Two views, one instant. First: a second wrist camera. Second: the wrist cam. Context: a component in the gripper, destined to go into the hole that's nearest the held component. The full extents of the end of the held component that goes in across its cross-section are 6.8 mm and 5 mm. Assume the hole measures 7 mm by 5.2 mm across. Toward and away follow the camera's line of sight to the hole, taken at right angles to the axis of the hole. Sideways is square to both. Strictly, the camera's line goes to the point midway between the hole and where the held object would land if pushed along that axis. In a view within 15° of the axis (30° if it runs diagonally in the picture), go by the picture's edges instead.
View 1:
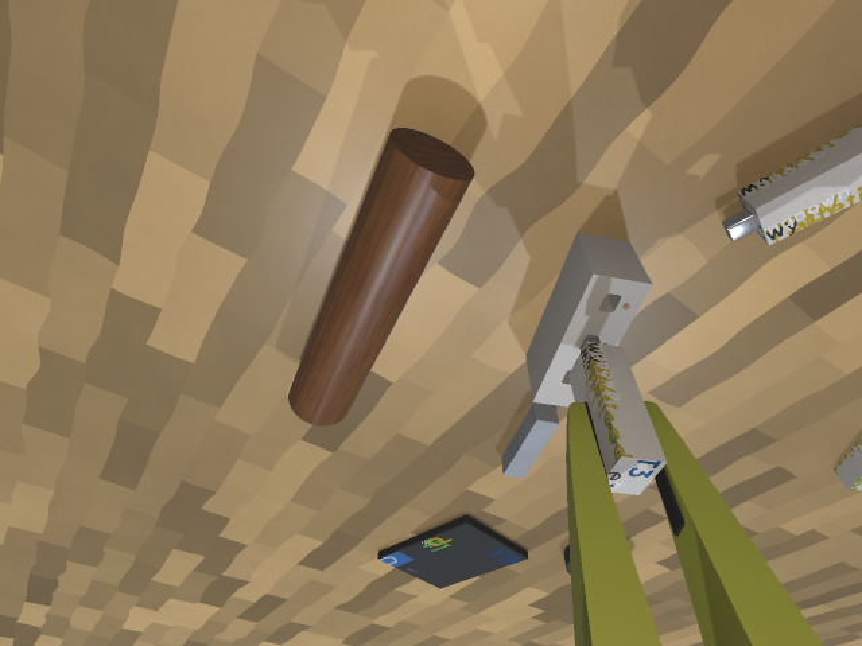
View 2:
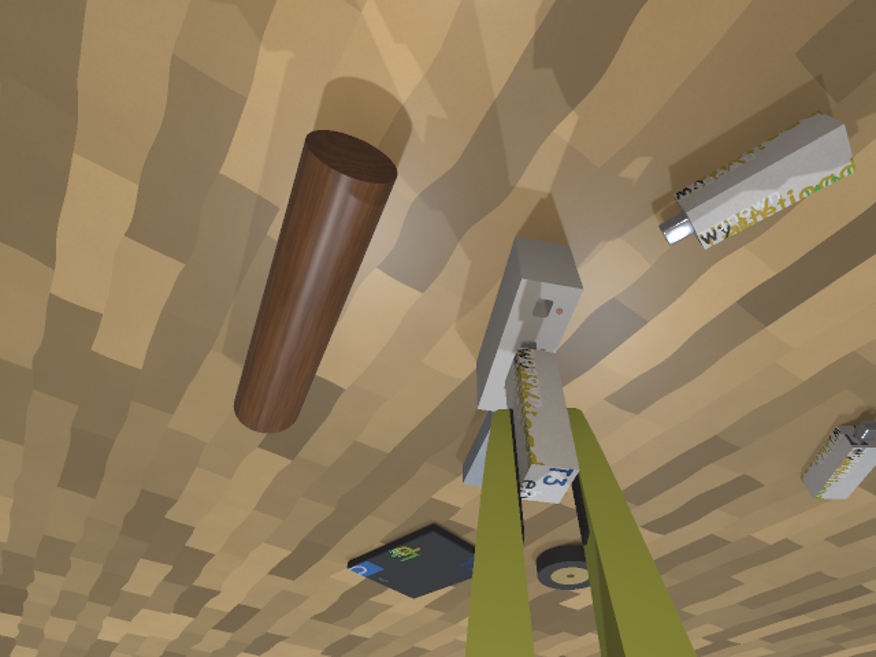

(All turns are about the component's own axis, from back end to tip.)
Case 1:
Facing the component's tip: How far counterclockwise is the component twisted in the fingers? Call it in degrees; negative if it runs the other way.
14
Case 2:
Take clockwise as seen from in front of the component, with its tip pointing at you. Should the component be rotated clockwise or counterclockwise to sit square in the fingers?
Clockwise
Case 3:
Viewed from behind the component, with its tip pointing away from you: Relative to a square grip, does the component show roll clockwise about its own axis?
Yes
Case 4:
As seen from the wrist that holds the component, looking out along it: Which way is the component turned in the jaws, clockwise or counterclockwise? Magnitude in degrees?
Clockwise, 14°
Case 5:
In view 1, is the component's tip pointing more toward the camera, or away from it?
Away
